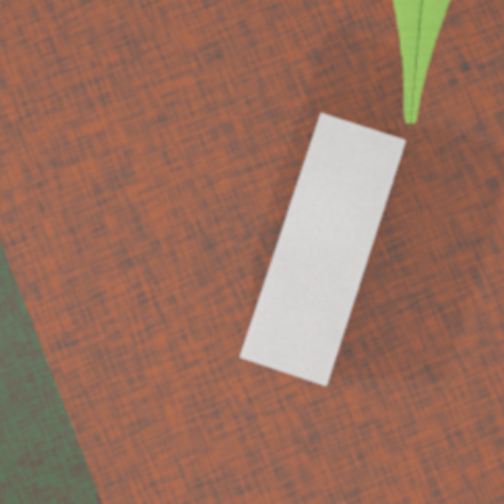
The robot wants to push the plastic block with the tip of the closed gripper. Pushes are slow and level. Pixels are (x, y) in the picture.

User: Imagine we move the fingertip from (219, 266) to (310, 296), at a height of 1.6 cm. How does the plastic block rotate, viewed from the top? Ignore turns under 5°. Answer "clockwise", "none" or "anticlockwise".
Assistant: anticlockwise
